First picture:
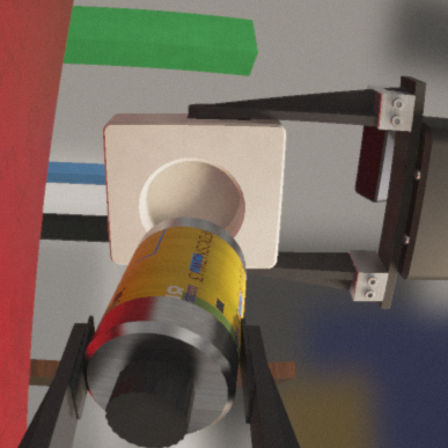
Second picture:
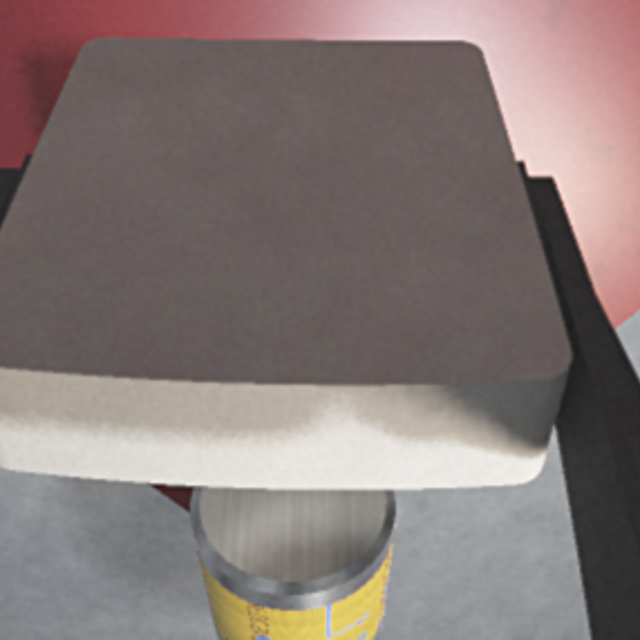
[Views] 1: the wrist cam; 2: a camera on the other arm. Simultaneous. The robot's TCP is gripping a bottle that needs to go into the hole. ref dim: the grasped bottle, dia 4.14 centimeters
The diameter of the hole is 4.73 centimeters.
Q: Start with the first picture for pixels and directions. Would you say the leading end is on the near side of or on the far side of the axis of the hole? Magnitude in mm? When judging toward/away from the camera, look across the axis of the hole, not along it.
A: near side, 2.2 mm
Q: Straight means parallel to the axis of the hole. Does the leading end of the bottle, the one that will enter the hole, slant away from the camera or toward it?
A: toward
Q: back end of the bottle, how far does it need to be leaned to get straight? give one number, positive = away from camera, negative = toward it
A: -1.6°
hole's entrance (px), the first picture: (192, 209)
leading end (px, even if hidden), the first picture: (190, 266)
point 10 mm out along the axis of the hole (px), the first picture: (191, 217)
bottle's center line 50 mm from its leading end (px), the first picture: (166, 351)
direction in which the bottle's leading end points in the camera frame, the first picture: [0.17, -0.39, 0.91]
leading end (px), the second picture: (292, 501)
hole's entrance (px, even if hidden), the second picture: (305, 278)
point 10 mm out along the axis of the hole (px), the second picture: (305, 322)
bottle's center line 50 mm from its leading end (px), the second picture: (297, 599)
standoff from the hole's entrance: 60.4 mm
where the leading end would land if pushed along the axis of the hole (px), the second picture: (292, 285)
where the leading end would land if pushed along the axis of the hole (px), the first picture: (195, 205)
